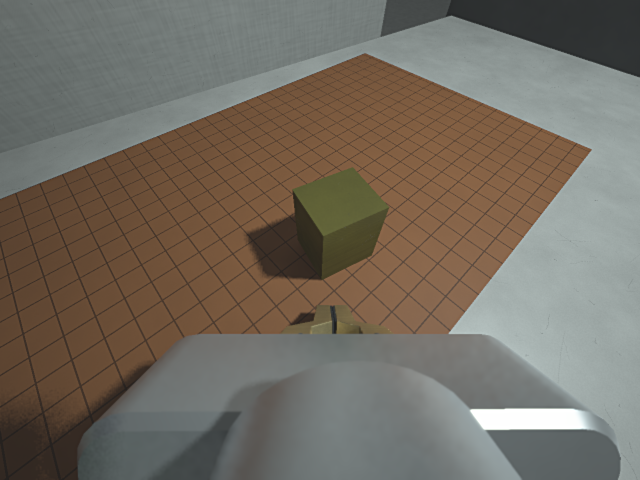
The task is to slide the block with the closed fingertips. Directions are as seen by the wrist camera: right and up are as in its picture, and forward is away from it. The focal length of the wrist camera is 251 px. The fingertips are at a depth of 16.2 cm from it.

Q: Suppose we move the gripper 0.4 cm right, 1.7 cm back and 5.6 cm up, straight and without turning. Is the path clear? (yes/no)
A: no

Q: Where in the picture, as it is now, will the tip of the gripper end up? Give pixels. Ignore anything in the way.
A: [340, 227]

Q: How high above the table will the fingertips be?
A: 5.6 cm
